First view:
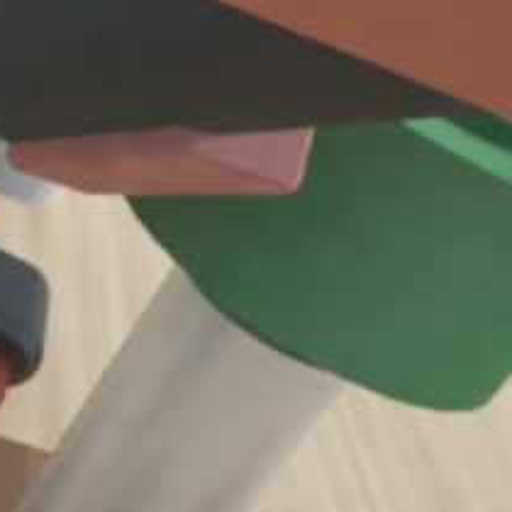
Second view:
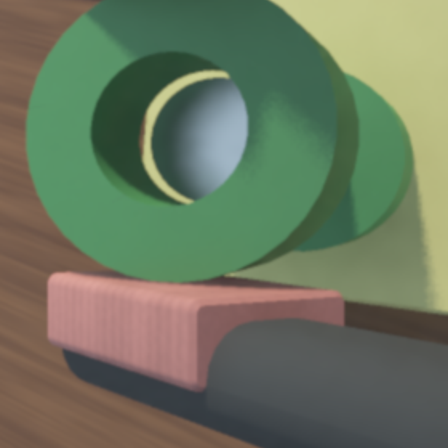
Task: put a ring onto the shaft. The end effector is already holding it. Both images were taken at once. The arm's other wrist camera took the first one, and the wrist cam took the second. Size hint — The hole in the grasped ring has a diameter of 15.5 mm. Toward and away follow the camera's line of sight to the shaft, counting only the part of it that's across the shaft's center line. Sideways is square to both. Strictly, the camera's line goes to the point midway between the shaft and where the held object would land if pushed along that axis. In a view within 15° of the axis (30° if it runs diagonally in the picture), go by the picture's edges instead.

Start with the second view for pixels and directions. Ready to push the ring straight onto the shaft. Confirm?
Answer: Yes. It's lined up and straight, so slide it straight on.
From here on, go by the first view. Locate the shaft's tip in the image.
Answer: (272, 305)
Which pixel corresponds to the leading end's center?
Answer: (300, 268)
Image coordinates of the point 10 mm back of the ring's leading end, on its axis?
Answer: (381, 153)
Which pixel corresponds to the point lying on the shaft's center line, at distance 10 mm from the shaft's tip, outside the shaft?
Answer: (349, 194)
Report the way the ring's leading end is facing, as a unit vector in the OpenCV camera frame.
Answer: [-0.44, 0.80, 0.41]
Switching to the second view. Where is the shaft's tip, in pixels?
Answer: (213, 140)
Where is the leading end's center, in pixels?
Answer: (207, 138)
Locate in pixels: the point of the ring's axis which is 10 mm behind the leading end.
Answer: (181, 132)
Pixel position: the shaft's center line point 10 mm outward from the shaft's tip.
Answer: (188, 135)
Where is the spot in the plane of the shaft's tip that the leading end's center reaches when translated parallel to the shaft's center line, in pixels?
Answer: (215, 140)
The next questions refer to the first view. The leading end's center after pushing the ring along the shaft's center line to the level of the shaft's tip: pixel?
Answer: (273, 306)
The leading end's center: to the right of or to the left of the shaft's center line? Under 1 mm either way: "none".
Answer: none
